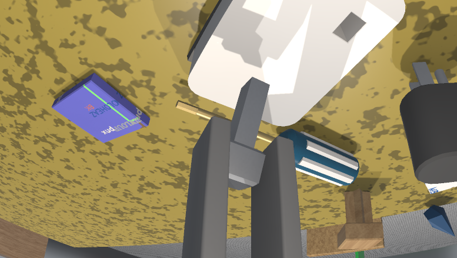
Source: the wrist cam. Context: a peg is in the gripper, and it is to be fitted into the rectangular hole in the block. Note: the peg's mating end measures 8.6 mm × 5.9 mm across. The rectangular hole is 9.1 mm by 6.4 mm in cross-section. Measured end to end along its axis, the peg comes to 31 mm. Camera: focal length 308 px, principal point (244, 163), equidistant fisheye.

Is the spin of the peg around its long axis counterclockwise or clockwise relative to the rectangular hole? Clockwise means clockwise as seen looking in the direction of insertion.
Counterclockwise
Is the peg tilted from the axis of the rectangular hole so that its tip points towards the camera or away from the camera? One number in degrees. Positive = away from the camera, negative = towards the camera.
-12
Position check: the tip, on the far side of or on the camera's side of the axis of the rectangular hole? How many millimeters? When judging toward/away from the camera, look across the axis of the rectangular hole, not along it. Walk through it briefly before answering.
Tip at (255, 86), rectangular hole at (349, 27)
Gap along the axis ≈ 9.5 mm
Pushed straight in, it lands at (254, 67)
Its miss has a component of 20.6 px away from the camera
Scale that way ≈ 2.59 px/mm
Offset = 20.6 / 2.59 = 8.0 mm
Final answer: Far side, 8.0 mm
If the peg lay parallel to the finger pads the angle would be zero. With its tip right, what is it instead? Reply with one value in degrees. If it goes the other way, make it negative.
6
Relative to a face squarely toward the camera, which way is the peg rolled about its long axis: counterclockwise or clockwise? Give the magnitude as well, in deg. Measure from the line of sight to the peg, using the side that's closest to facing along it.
Clockwise, 17 degrees
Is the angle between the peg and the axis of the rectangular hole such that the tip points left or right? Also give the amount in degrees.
Right, 18 degrees
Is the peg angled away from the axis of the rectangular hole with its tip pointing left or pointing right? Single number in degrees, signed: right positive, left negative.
18
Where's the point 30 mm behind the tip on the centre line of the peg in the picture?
(229, 179)
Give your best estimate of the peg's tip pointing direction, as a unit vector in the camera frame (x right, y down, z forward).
[0.24, -0.93, 0.29]
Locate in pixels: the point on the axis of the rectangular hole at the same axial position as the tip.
(357, 45)
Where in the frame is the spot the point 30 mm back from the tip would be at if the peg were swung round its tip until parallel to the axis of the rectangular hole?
(256, 168)
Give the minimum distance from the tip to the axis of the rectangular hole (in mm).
33.2 mm
